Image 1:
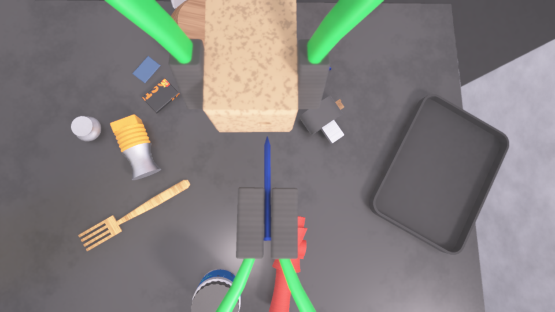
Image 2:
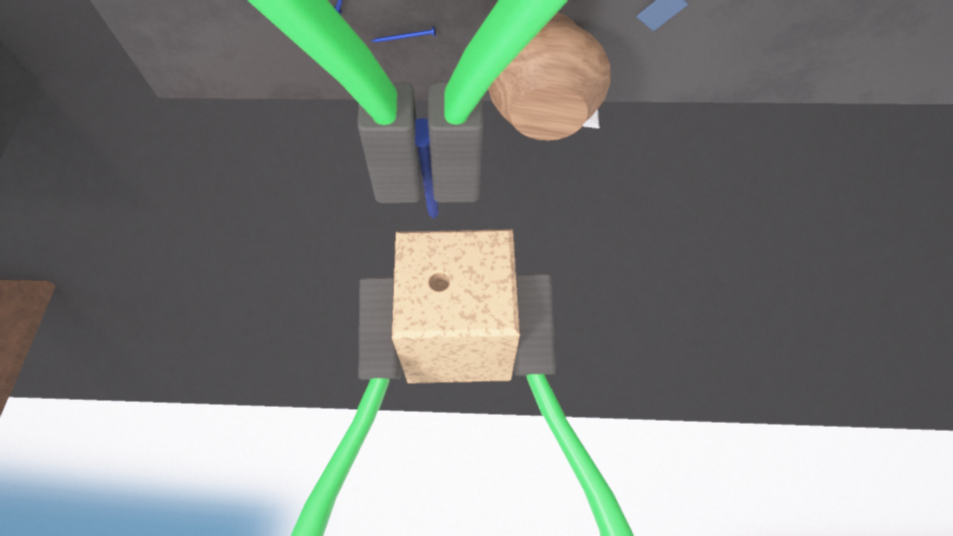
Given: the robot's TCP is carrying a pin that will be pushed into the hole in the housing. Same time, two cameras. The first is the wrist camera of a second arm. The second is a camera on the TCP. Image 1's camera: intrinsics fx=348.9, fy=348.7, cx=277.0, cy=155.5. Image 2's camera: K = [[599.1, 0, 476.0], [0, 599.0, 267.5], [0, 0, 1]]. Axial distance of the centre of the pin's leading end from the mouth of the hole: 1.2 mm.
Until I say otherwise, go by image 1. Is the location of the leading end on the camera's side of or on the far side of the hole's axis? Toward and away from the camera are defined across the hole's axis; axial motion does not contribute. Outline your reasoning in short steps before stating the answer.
Image 1: leading end at (267, 136), hole at (263, 123)
Image 2: leading end at (434, 218), hole at (439, 281)
Let g be the gap along the axis, d the offset away from image 1's camera, and s the offset to the right in image 1
s ≈ 1.5 mm
In image 1 it looks 5.3 mm out along the axis: 0.97 g + 0.23 d = 5.3
In image 2 it looks 17.0 mm out along the axis: 0.43 g + 0.9 d + 0.1 s = 17.0
Solving: g = 1.2 mm, d = 18.2 mm
Answer: Far side
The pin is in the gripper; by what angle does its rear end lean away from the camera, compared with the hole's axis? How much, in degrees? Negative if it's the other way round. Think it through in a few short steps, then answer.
If it were straight, the pin would be seen about 79° from end-on
It's seen about 71° from end-on
Its rear end leans 79 - 71 = 8° towards the camera, so its leading end points away from the camera
Answer: -8
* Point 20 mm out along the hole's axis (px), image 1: (263, 176)
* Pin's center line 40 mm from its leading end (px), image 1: (267, 231)
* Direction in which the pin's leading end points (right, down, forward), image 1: [-0.01, -0.96, 0.27]
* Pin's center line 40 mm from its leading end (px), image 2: (422, 140)
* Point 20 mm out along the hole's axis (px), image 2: (434, 243)
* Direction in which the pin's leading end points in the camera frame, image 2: [-0.01, 0.33, 0.94]
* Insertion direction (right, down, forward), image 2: [0.00, 0.45, 0.89]
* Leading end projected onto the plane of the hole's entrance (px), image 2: (434, 220)
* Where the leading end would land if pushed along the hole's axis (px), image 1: (267, 133)
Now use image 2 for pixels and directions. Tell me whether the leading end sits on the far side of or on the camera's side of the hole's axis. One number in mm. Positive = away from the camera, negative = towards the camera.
18.3
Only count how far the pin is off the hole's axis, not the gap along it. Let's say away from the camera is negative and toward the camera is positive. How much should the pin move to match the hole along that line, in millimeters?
+18.3 mm
